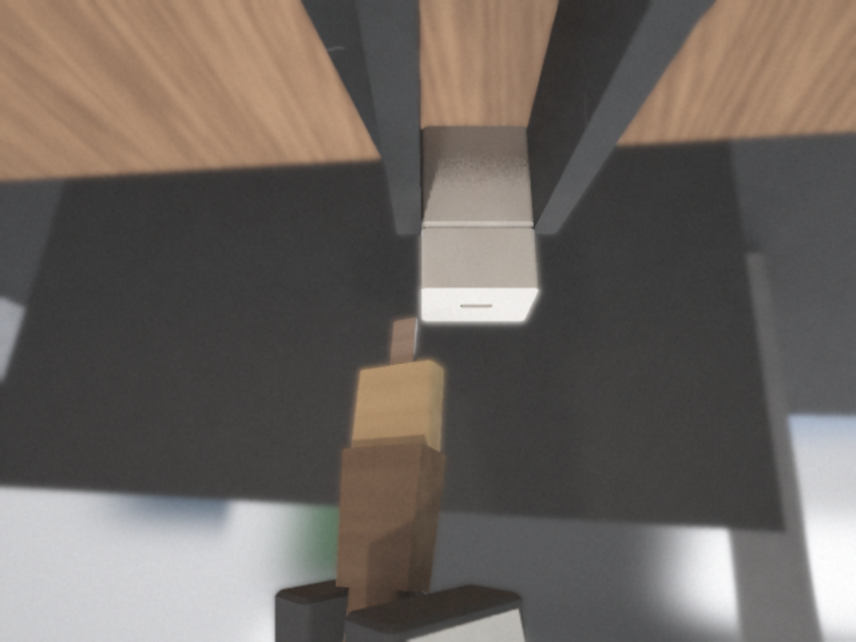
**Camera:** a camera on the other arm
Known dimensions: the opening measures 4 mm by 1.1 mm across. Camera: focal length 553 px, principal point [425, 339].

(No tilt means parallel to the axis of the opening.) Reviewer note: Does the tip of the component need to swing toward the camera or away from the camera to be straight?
The tip needs to swing 6.0° toward the camera.
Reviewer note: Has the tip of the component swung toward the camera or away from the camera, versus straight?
The tip has swung 6.0° away from the camera.
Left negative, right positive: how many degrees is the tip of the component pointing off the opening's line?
3.4°
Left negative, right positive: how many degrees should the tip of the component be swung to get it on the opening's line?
-3.4°
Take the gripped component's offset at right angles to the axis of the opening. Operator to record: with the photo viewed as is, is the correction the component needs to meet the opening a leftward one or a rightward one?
Rightward
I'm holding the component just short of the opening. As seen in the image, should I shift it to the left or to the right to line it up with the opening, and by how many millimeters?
To the right, 8.9 mm
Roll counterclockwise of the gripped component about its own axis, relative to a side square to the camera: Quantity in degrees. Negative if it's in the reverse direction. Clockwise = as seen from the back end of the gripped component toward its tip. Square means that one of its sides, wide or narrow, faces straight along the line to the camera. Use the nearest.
32.0
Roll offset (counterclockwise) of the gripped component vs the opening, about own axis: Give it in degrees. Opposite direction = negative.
28.1
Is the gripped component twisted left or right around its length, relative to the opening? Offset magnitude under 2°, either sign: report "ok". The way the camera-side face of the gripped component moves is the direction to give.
Left
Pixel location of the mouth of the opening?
[476, 306]
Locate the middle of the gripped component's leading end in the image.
[405, 320]
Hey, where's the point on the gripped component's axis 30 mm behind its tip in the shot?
[383, 575]
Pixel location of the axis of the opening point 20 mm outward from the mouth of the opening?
[481, 468]
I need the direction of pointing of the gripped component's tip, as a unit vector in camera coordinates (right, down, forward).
[0.06, -0.91, 0.42]
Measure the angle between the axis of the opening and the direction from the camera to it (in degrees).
67.7°
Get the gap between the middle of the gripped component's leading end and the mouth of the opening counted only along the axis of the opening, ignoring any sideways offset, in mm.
1.3 mm
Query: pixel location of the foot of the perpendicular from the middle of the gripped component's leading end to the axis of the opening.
[476, 316]
